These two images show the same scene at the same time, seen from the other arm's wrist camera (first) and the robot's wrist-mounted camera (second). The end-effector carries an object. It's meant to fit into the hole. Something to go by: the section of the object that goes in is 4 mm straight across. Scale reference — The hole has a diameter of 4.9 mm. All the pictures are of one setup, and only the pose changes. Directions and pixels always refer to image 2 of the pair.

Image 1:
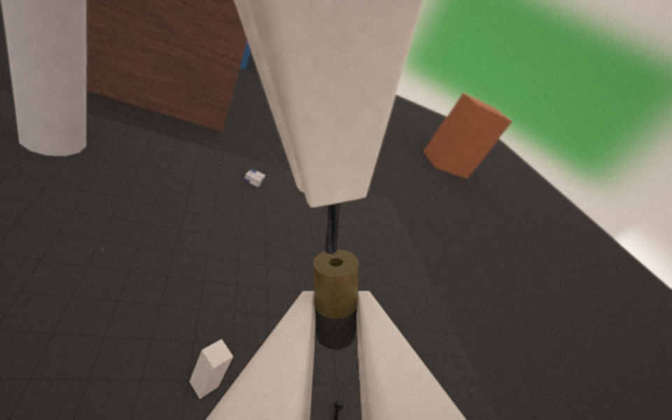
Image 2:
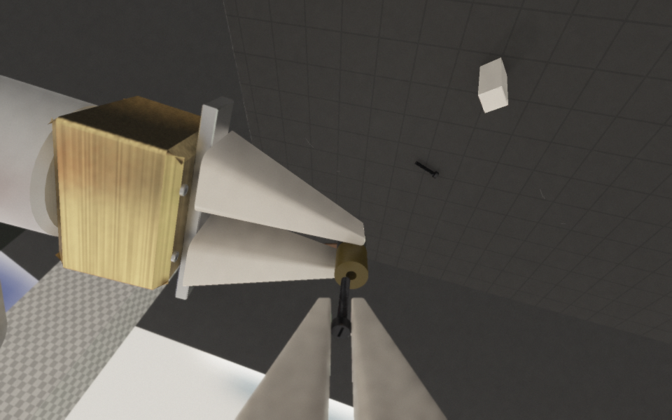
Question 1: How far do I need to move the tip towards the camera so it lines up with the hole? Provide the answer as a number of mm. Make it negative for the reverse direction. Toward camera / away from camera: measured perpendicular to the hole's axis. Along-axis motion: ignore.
-2
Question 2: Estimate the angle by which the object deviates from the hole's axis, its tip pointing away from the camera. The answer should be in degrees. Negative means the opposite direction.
-3
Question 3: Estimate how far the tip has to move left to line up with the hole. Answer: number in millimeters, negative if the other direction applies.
-2
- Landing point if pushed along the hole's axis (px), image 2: (346, 270)

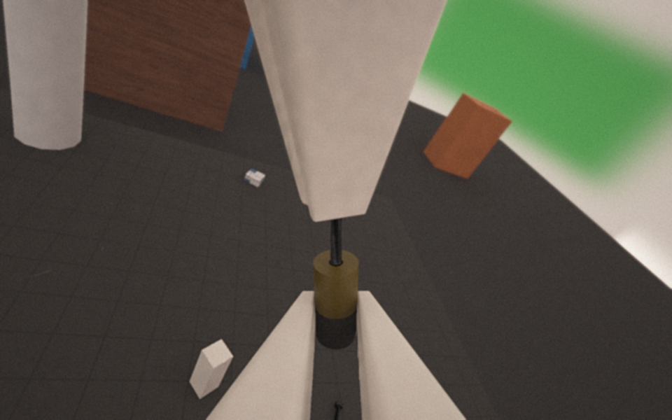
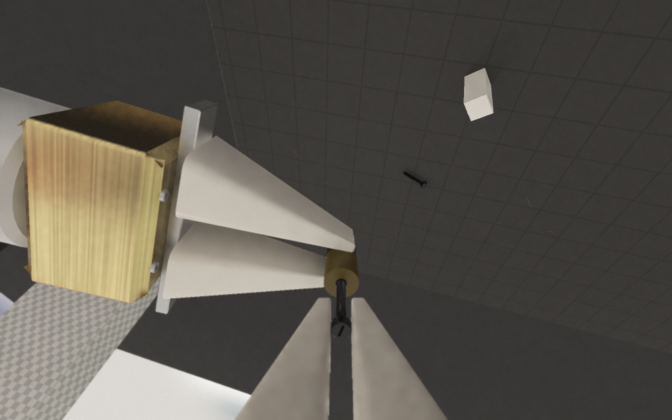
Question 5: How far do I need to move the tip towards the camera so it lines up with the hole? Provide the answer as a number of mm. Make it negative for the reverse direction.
0
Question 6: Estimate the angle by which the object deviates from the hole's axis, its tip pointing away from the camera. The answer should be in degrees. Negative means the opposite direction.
0
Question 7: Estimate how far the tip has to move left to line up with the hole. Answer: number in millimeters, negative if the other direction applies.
0
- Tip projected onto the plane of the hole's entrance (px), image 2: (341, 283)

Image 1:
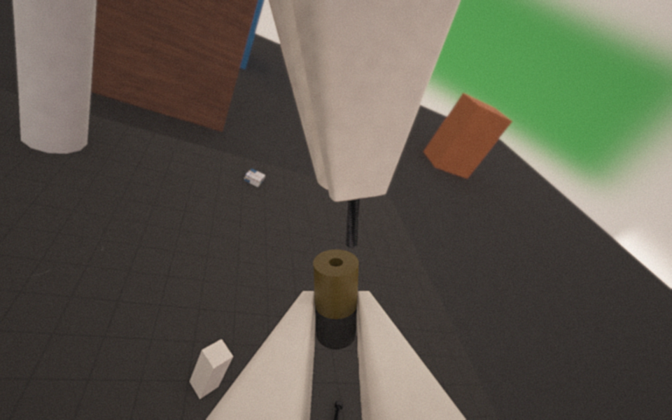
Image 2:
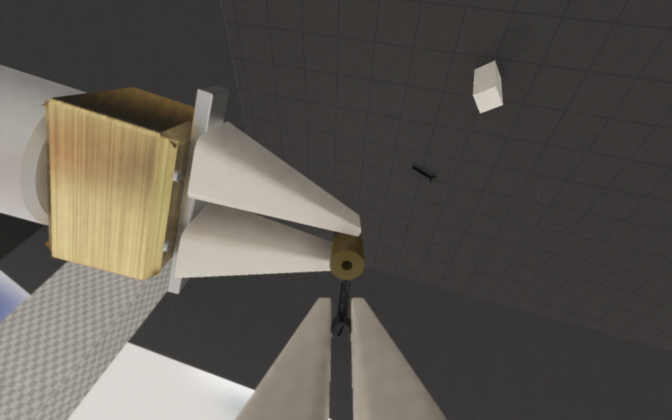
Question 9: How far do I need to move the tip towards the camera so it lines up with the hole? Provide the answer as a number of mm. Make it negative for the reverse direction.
+5
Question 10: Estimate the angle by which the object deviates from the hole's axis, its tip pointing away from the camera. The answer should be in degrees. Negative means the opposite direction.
0
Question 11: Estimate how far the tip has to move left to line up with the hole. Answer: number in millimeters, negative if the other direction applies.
0
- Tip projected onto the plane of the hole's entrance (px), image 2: (346, 275)

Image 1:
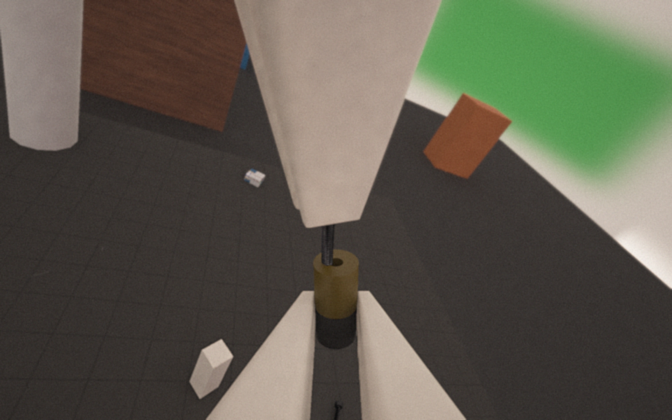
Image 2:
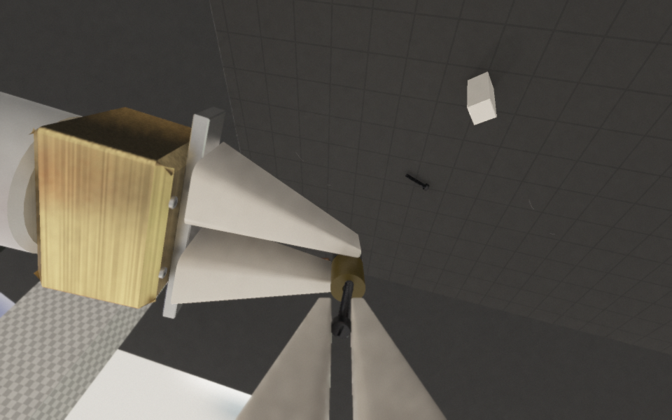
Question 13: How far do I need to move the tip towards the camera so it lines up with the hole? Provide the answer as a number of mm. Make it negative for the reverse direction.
-3
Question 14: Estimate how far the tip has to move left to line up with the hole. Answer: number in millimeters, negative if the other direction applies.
+1
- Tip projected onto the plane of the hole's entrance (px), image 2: (349, 283)

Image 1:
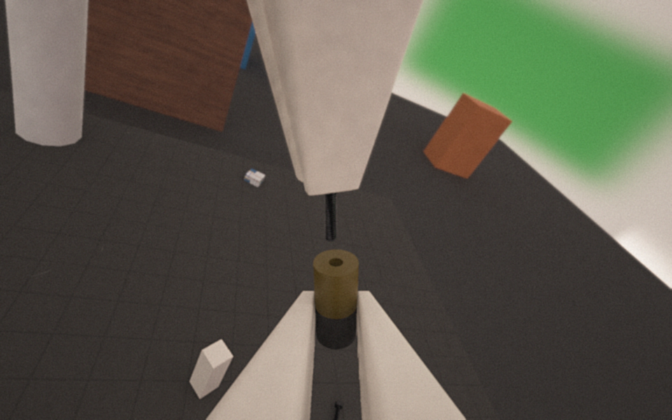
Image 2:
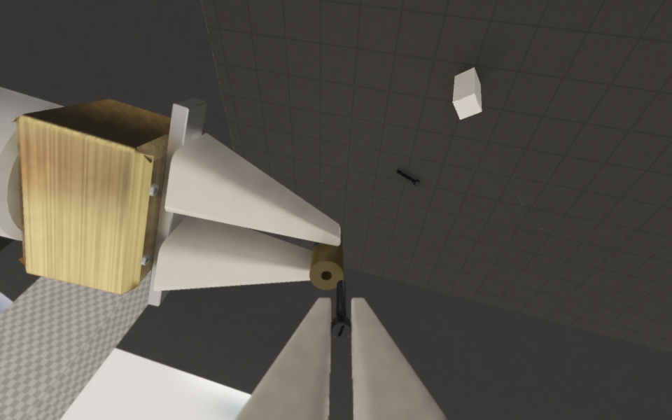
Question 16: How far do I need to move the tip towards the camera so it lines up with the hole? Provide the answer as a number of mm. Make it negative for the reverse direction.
0
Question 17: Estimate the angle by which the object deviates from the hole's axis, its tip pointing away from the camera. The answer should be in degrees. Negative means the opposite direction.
0
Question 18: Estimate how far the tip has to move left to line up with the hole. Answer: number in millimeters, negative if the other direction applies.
+7
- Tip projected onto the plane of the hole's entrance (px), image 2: (341, 276)

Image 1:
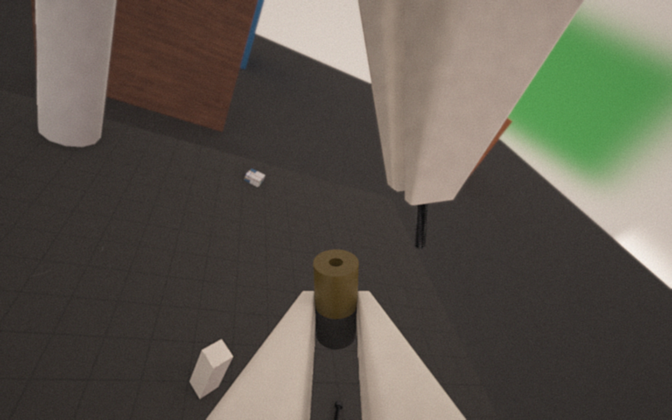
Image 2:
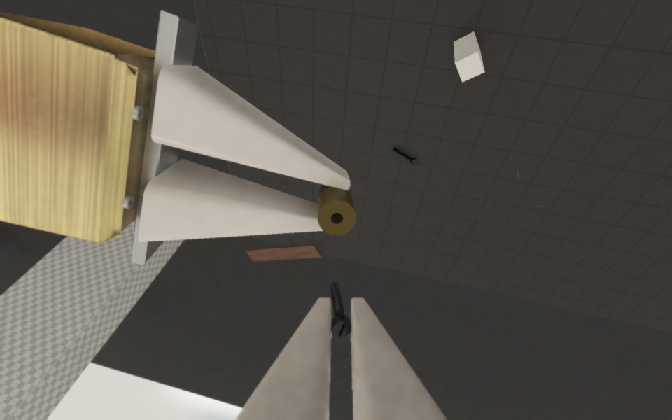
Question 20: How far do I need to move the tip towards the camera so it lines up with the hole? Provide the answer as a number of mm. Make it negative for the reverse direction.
+31
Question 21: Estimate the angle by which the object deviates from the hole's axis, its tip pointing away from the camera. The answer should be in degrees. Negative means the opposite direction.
+1
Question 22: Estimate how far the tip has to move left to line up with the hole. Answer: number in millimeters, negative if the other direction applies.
-3
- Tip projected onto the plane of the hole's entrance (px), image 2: (334, 285)
